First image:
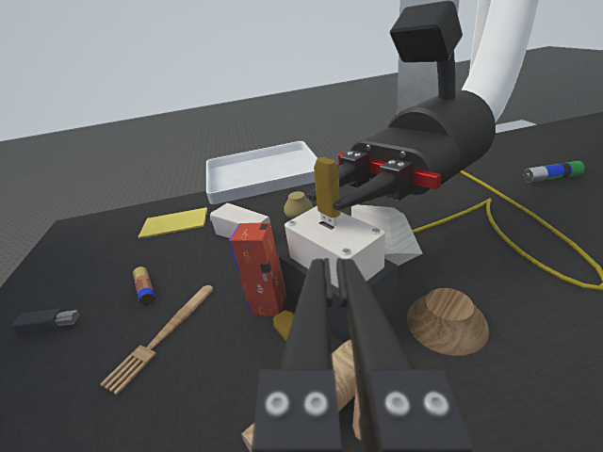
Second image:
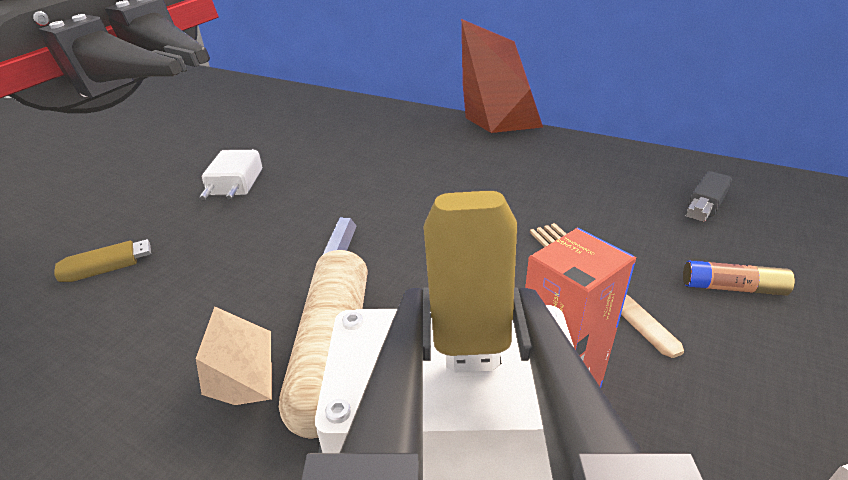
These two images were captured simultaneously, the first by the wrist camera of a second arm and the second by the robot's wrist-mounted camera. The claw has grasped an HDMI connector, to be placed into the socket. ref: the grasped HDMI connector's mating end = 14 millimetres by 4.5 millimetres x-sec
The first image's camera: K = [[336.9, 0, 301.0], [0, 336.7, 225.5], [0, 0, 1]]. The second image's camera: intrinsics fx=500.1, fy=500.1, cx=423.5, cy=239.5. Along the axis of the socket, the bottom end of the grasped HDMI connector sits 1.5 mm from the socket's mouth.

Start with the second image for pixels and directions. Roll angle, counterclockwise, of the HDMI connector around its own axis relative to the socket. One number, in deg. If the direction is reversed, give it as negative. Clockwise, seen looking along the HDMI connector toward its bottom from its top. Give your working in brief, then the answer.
Across its bottom, its midline runs from (446, 366) to (499, 364)
Matched to the socket, that would run from (446, 366) to (499, 364)
So it's rolled about 0°
So: 0

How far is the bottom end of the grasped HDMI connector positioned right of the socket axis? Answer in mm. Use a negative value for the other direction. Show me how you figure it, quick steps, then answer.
Bottom at (472, 365), socket at (474, 362)
Gap along the axis ≈ 1.5 mm
Pushed straight in, it lands at (472, 369)
Its miss has a component of 1.5 px left
Scale that way ≈ 3.78 px/mm
Offset = 1.5 / 3.78 = 0.4 mm
So: -0.4

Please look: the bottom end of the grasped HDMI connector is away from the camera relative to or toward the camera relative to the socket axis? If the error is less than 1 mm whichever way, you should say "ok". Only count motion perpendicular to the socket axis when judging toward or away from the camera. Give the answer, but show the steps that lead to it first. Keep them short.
The second image: bottom at (472, 365), socket at (474, 362)
The first image: bottom at (329, 222), socket at (327, 225)
Let g be the gap along the axis, d the offset away from the second image's camera, and s the offset to the right in the second image
s ≈ -0.4 mm
In the second image it looks -0.7 mm out along the axis: 0.65 g + 0.76 d = -0.7
In the first image it looks 1.8 mm out along the axis: 0.84 g - 0.31 d + 0.44 s = 1.8
Solving: g = 1.5 mm, d = -2.2 mm
So: Toward

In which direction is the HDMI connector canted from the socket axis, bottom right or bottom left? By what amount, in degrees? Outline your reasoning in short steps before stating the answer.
Bottom at (472, 365)
50 mm back along its center line: (469, 202)
If it were straight, that would be at (479, 202)
The difference has a component of 9.5 px left
At about 4.9 px/mm, that's 9.5 / 4.9 = 1.9 mm
Its top leans asin(1.9 / 50) = 2° that way, so its bottom points right
So: Right, 2 degrees
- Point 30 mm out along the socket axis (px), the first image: (323, 189)
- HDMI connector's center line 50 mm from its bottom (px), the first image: (325, 161)
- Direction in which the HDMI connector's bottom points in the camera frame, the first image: [0.10, 0.82, 0.56]
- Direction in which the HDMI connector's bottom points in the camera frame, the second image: [0.07, 0.81, 0.58]
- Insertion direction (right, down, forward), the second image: [0.03, 0.81, 0.58]
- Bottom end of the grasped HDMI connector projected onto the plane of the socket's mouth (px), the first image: (329, 224)
